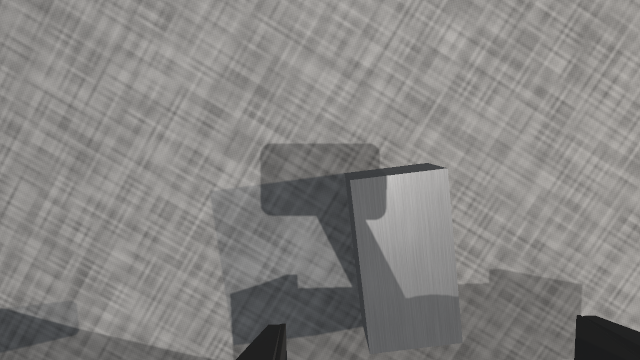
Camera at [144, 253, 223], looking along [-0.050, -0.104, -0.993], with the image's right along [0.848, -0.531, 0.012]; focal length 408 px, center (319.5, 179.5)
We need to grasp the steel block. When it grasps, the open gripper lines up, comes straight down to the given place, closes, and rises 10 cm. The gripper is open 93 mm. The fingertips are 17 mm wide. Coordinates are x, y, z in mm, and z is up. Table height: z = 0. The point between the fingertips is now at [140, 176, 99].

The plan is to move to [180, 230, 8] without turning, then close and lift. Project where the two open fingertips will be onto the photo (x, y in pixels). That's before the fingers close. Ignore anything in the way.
[307, 135] and [484, 131]

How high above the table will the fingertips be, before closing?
8 mm

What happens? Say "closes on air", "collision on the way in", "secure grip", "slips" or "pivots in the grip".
closes on air

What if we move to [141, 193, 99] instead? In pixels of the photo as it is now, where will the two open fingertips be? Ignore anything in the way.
[260, 301] and [553, 293]
